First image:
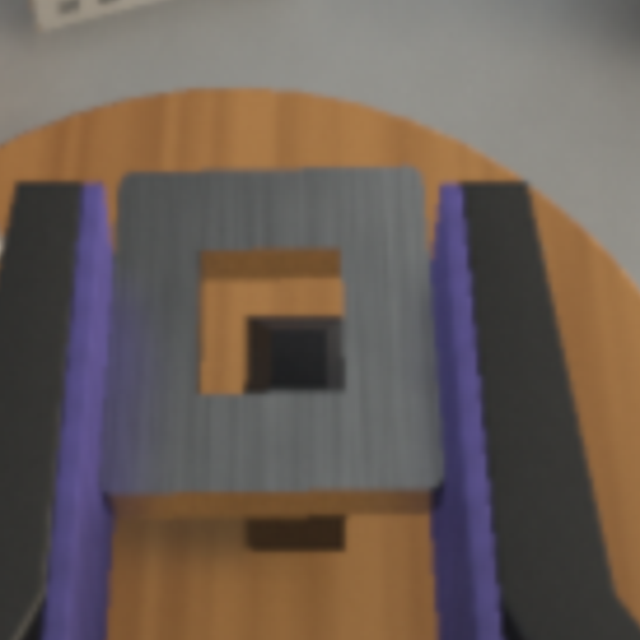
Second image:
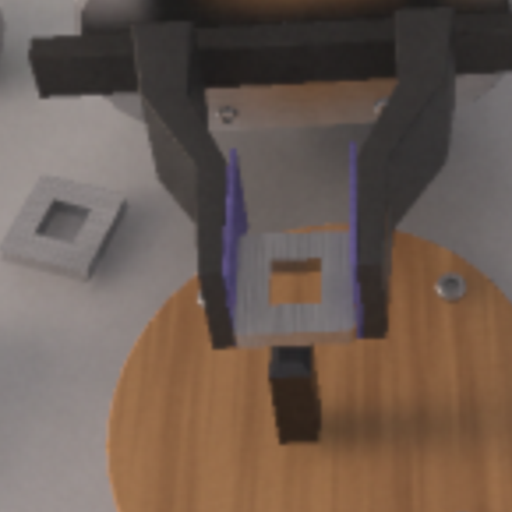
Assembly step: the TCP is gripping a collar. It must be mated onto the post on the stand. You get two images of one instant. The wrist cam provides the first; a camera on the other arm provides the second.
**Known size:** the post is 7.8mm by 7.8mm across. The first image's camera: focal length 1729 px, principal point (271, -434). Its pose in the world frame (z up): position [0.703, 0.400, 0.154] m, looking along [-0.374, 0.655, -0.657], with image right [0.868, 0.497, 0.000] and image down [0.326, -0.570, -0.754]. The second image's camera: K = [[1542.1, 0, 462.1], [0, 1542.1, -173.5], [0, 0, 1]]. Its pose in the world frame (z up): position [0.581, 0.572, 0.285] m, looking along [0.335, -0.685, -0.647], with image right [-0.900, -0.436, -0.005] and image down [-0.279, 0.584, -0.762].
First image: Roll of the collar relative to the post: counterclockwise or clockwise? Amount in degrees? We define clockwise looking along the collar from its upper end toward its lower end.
counterclockwise, 1°
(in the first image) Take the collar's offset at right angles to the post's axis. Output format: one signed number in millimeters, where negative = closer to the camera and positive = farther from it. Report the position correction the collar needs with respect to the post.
4.5
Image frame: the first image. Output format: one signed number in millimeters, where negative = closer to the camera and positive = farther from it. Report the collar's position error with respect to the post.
-4.5
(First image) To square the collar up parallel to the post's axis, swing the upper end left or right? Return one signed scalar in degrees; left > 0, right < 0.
-3
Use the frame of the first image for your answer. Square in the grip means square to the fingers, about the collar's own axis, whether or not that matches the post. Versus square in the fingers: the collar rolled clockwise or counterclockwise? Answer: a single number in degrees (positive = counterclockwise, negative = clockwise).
0
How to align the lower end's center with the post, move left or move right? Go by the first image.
right
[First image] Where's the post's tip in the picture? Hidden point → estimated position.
(299, 357)
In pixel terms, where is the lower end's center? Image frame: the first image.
(273, 348)
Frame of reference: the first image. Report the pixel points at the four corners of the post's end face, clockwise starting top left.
(271, 328), (327, 329), (327, 386), (269, 385)
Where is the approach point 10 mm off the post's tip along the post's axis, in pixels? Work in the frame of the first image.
(300, 290)
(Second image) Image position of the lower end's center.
(296, 295)
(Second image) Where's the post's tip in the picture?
(290, 351)
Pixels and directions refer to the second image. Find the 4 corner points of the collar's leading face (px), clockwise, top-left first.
(240, 248), (352, 244), (354, 344), (235, 349)
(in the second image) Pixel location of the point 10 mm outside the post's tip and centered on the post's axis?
(285, 321)
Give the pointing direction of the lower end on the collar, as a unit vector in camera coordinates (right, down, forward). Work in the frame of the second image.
[-0.04, 0.77, 0.63]
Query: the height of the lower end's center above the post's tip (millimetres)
11.1 mm
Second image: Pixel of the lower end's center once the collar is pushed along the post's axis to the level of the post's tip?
(300, 329)
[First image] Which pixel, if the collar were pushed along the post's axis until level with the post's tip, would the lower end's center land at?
(273, 420)
